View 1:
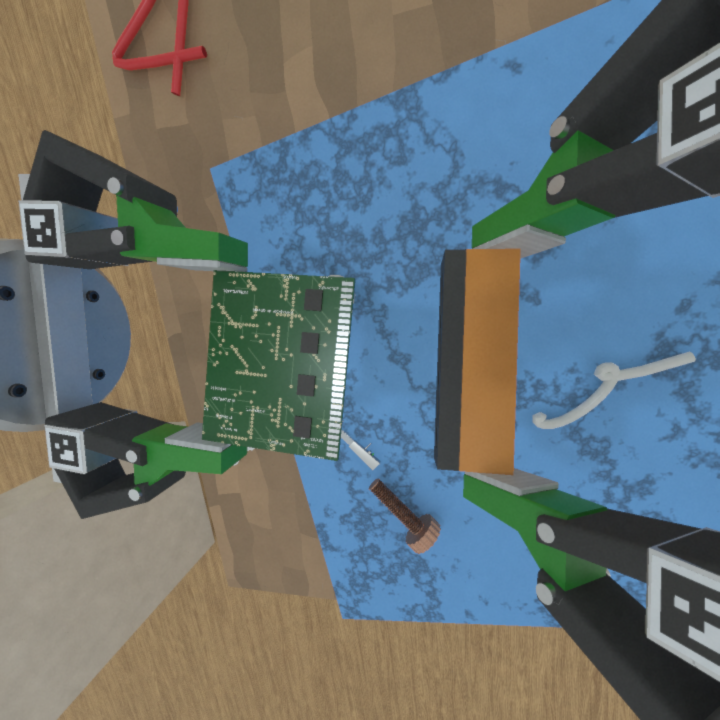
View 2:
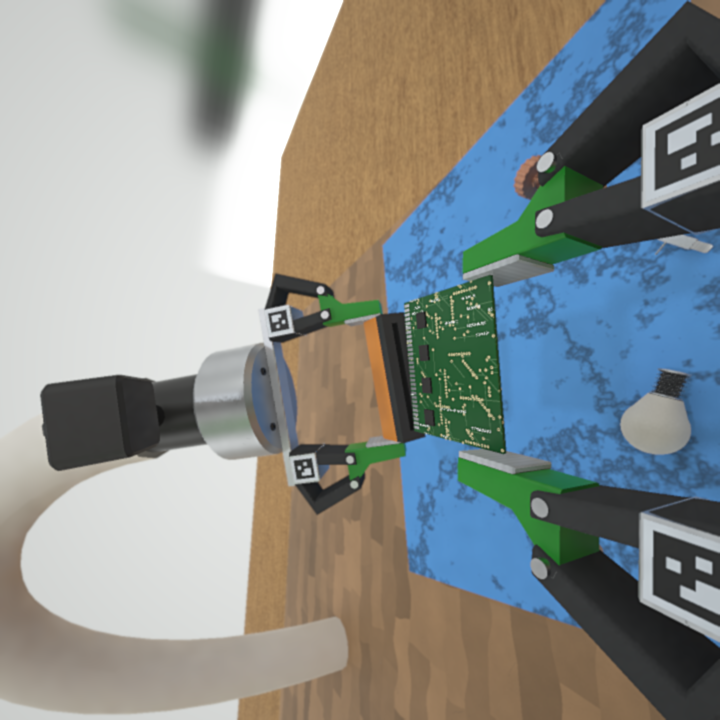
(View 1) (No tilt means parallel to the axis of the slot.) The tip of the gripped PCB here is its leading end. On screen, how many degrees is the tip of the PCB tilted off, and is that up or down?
4°, down

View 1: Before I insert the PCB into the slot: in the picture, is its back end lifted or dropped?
Lifted

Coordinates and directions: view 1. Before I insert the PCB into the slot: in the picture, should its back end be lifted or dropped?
Dropped

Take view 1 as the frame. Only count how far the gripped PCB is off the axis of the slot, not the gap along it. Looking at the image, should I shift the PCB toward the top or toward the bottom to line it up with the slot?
Shift it toward the top of the image.

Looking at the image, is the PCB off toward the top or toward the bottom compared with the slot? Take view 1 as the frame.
It's off toward the bottom of the image.

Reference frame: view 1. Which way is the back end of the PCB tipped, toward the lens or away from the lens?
Away from the lens

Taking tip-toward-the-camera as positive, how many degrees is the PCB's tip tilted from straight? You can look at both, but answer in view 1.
2 degrees

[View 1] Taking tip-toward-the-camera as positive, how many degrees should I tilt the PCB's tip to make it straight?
-2 degrees

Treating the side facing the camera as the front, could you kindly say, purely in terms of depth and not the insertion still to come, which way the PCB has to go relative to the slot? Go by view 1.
Toward the back
